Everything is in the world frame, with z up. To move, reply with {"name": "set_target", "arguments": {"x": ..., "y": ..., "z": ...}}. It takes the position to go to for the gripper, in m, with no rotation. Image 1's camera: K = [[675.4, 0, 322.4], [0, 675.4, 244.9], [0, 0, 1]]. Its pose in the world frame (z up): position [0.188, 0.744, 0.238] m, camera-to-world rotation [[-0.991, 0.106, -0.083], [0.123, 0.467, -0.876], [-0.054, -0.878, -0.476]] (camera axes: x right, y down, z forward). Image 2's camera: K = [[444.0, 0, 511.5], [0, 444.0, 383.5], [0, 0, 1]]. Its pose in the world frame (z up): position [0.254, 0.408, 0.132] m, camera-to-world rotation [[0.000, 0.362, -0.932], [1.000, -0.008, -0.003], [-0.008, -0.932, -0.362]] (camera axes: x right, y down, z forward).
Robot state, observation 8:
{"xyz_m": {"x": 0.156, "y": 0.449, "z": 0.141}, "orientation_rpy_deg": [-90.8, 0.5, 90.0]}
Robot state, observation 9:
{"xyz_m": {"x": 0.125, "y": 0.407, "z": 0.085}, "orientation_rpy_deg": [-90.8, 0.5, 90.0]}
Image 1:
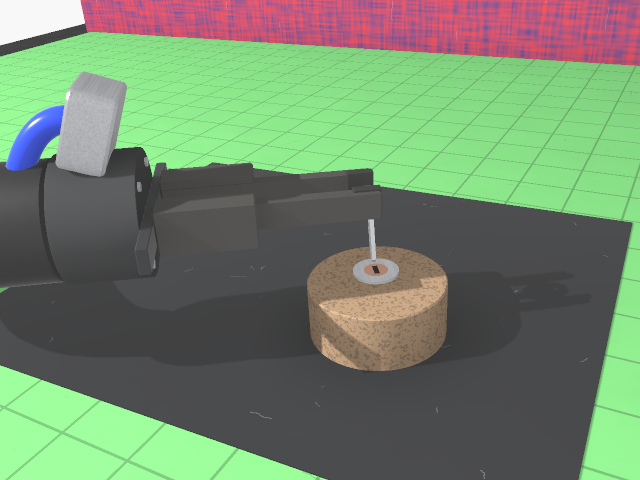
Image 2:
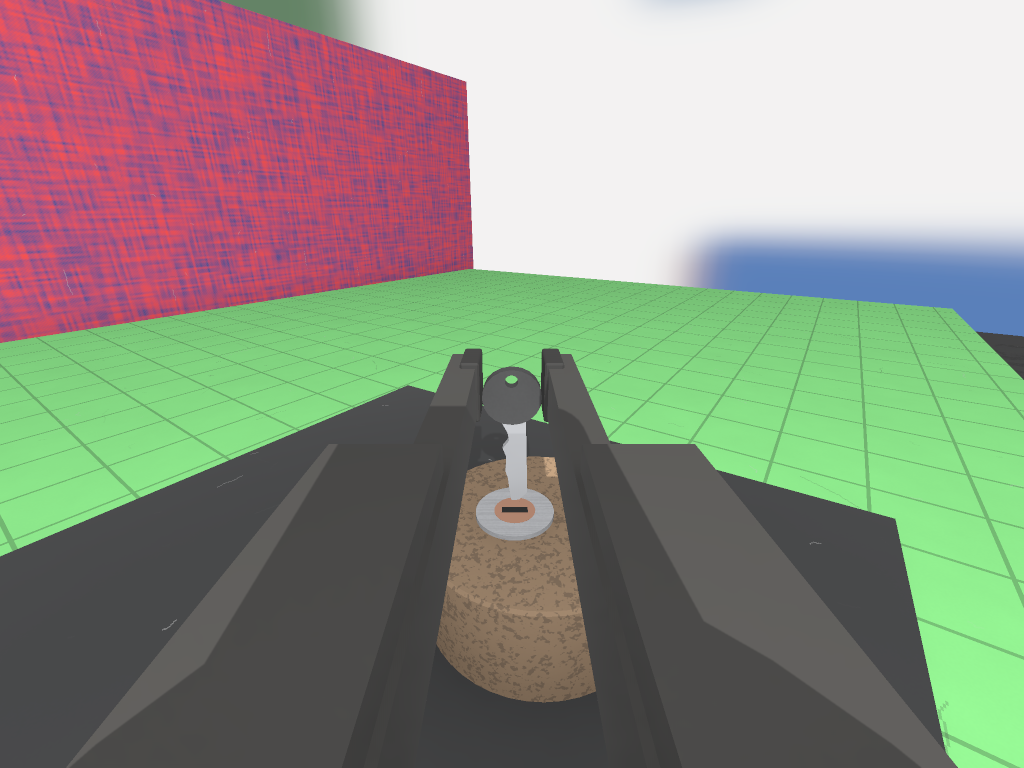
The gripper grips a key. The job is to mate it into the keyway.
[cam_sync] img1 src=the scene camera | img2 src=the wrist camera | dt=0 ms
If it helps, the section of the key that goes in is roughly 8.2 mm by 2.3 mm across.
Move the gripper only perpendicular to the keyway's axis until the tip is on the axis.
{"name": "set_target", "arguments": {"x": 0.123, "y": 0.407, "z": 0.085}}

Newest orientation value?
[-90.8, 0.5, 90.0]
